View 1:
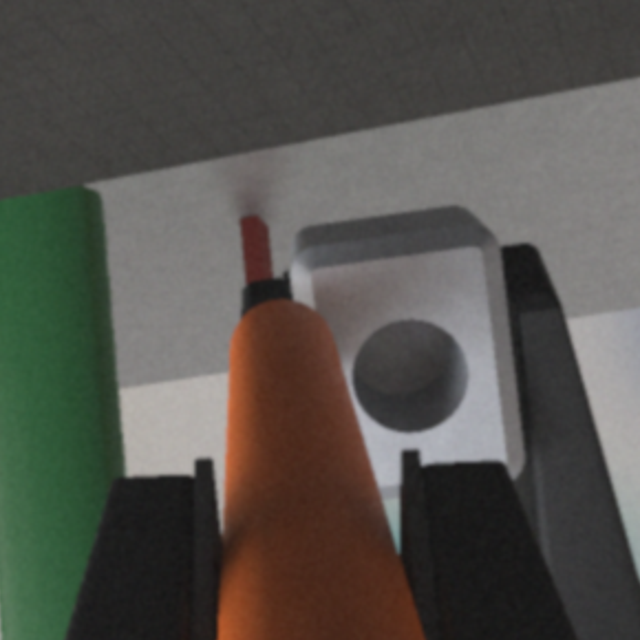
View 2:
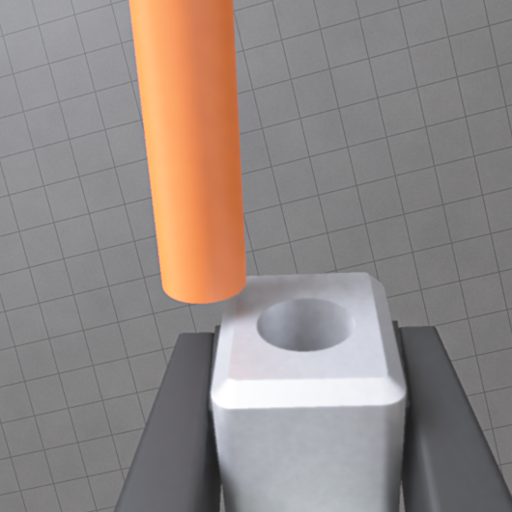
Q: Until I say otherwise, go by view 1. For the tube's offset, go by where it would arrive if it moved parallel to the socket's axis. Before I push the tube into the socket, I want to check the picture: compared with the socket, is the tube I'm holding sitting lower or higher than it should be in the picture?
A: higher
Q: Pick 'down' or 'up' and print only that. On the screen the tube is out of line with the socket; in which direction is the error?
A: up
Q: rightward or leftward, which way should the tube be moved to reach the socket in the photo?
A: rightward
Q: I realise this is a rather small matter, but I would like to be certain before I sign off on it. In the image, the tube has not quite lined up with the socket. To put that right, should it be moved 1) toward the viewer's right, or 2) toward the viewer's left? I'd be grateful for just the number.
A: 1
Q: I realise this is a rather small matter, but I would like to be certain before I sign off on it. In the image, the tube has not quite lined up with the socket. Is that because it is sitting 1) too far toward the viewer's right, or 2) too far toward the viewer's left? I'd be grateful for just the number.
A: 2
